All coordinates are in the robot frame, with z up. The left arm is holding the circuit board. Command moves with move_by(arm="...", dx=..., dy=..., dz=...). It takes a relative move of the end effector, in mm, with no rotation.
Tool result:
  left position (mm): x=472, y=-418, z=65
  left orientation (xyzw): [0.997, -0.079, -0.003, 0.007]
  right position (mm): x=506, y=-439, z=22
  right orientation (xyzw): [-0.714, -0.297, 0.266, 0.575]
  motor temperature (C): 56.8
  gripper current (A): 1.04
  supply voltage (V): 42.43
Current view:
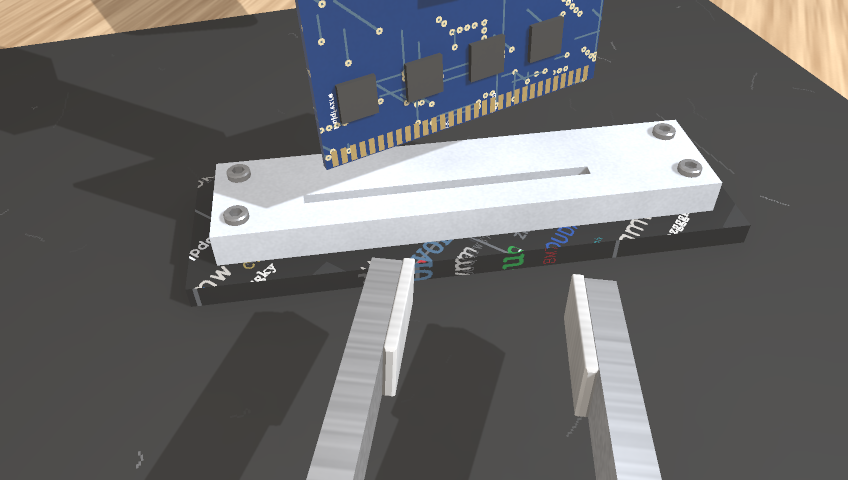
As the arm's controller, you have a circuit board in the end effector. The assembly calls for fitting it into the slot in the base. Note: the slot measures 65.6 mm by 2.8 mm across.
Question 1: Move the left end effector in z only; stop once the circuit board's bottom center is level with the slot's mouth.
move_by(arm="left", dx=0, dy=0, dz=-17)
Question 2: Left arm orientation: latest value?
[0.997, -0.079, -0.003, 0.007]
